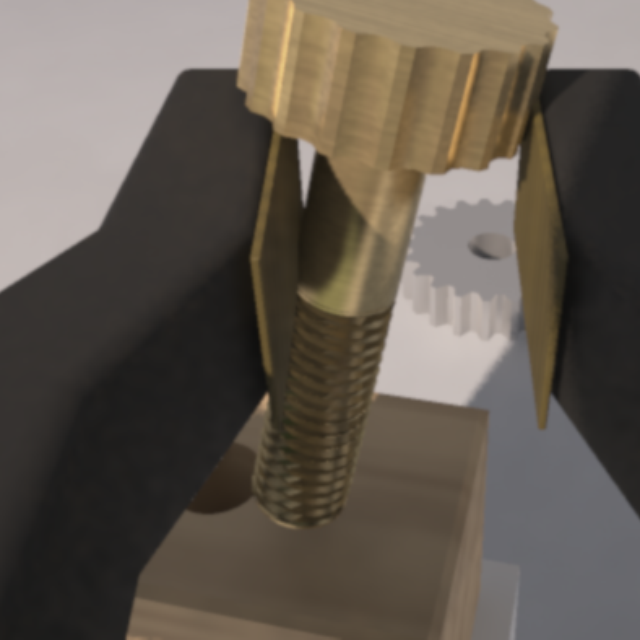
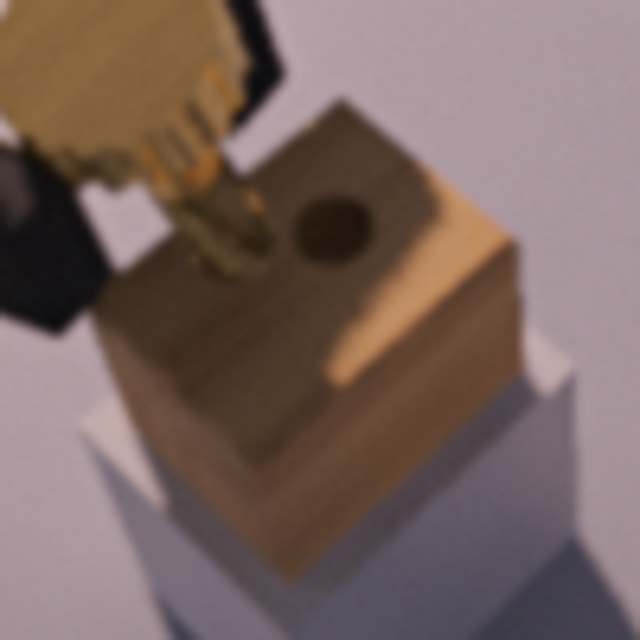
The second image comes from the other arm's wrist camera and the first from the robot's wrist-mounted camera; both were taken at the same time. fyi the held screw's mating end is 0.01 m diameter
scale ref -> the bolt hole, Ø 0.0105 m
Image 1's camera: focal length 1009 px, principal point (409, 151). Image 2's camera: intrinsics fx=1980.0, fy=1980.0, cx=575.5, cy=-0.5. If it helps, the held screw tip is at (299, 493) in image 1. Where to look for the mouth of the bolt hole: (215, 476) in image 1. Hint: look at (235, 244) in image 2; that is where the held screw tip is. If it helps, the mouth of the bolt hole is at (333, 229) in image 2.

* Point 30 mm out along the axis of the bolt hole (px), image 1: (186, 249)
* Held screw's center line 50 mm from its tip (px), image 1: (397, 39)
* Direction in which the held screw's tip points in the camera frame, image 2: [0.09, 0.47, 0.88]
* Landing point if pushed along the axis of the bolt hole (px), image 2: (240, 265)
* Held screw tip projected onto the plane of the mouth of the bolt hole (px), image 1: (302, 525)

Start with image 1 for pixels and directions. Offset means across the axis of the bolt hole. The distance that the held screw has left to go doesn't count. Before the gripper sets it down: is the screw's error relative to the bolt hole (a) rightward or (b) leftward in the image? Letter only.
a

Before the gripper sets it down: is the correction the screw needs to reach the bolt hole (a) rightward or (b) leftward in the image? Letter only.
b

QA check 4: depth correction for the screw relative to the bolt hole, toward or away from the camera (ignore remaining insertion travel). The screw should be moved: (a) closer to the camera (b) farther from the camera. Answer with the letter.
b

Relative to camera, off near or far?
Near

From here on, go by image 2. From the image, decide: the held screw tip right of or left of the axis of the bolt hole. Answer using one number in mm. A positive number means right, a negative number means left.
-12.0

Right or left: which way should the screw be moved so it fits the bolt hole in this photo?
right

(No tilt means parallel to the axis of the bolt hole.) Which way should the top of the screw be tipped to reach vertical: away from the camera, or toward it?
away

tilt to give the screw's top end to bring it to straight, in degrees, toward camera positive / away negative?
-9°
